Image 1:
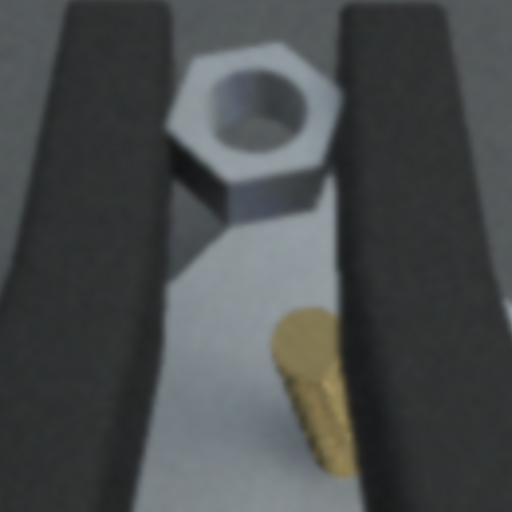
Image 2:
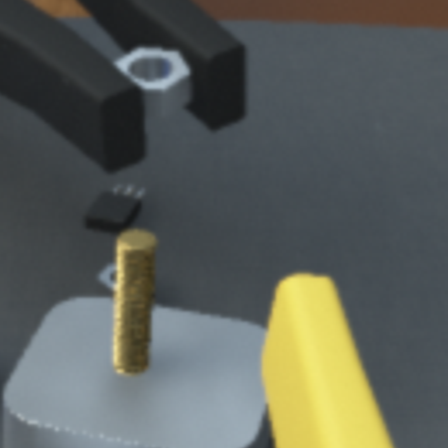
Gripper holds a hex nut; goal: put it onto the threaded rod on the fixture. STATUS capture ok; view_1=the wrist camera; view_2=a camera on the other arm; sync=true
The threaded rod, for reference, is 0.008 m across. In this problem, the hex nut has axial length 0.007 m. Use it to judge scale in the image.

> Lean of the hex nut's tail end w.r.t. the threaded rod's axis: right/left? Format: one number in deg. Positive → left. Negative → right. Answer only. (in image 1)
-11.4

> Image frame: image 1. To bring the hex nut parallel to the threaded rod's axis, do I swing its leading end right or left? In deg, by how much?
Right, 11.4 degrees

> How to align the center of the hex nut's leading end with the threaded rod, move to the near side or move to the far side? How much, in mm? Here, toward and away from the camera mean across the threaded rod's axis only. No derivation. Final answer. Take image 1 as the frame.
Near side, 3 mm

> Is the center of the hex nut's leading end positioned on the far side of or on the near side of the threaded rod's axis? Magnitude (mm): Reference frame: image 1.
Far side, 3 mm
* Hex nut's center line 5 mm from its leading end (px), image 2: (151, 76)
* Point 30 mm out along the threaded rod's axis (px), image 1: (260, 205)
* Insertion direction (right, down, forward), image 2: [0.04, 0.85, 0.53]
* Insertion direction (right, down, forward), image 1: [0.17, 0.53, 0.83]
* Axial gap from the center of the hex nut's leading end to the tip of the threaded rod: 32 mm
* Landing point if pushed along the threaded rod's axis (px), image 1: (306, 310)
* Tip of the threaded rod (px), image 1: (308, 341)
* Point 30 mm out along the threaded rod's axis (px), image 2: (142, 102)
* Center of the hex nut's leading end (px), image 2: (152, 98)
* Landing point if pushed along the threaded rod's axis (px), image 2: (146, 245)
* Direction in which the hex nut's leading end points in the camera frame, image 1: [0.00, 0.64, 0.77]
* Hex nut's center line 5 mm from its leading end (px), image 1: (255, 123)
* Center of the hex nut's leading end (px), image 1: (254, 159)
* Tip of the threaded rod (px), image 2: (137, 238)

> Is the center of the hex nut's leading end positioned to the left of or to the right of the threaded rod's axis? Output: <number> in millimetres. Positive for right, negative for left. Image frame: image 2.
2
